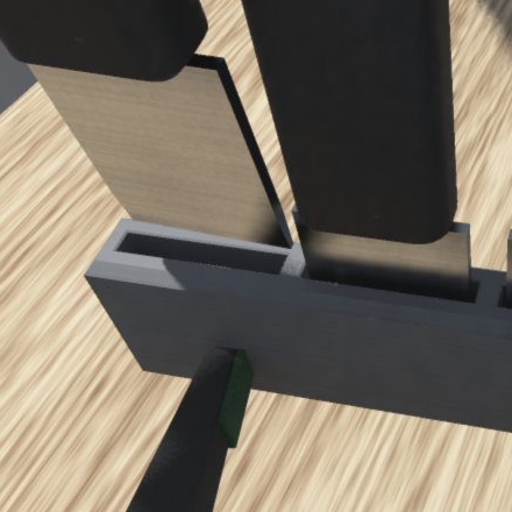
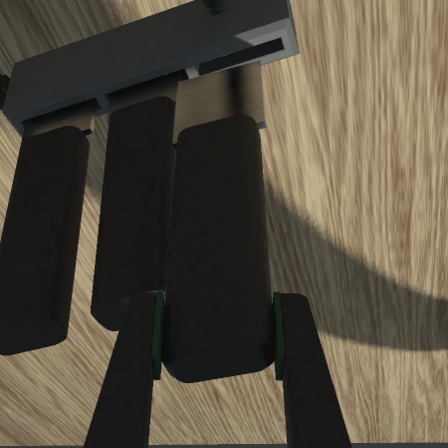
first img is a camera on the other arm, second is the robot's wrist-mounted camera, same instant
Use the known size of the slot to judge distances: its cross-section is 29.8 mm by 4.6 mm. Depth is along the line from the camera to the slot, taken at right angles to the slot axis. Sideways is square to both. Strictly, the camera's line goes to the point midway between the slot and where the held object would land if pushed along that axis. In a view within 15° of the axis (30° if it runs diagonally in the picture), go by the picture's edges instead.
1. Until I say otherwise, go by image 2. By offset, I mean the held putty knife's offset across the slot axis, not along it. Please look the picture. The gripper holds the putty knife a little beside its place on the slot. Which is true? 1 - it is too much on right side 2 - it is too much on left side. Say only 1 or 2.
2

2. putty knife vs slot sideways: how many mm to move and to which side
6.8 mm, right

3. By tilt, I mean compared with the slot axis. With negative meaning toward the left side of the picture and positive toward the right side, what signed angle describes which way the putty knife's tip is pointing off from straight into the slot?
+2°

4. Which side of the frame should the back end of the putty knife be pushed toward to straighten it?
Right

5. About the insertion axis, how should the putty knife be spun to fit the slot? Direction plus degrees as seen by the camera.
CCW 3°

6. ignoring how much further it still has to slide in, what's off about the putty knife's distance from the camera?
it's too close

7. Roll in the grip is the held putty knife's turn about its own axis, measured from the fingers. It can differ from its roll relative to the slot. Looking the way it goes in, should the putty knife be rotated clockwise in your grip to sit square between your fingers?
Yes

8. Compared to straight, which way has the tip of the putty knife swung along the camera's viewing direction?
Away from the camera

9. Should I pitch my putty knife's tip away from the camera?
No.

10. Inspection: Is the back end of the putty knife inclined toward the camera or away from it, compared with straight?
The back end is inclined 6° toward the camera.
